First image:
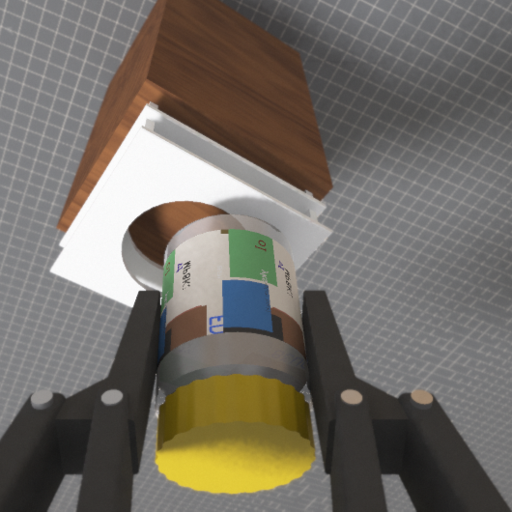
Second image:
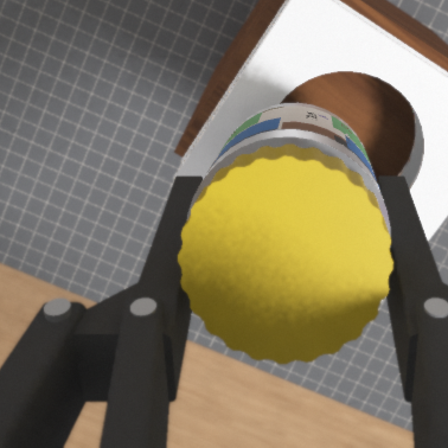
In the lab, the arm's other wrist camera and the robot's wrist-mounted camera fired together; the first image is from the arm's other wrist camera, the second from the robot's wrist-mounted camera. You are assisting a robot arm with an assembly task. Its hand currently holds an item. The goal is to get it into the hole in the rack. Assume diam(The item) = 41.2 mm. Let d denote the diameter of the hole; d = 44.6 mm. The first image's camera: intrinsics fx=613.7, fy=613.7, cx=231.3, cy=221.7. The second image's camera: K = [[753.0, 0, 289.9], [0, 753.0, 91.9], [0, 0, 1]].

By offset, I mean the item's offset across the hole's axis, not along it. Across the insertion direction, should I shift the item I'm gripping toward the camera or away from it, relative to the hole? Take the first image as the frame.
I should shift it away from the camera.
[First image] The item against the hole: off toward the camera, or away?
toward the camera
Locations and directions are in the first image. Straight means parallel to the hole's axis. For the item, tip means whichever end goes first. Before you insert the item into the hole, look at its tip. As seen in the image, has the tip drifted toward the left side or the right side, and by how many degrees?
The left side, 2 degrees
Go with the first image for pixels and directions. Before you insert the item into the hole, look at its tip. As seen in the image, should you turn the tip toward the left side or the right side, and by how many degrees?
The right side, 2 degrees
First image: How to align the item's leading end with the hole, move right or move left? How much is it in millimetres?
13.7 mm left
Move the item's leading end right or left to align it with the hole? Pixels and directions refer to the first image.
left
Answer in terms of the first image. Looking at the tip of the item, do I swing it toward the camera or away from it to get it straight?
Away
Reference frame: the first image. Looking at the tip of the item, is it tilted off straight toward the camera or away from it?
Toward
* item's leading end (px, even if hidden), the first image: (228, 256)
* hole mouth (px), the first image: (187, 254)
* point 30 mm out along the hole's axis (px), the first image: (182, 318)
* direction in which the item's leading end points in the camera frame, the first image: [-0.03, -0.69, 0.72]
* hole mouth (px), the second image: (344, 149)
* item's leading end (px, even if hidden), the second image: (294, 176)
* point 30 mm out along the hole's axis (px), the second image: (352, 188)
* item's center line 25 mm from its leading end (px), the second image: (291, 200)
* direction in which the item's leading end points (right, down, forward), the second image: [0.03, -0.12, 0.99]
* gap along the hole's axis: 7.5 mm
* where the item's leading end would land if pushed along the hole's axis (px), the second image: (294, 167)
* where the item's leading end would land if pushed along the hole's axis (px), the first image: (228, 241)
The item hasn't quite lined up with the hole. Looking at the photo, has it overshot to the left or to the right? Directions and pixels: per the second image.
It has overshot to the left.
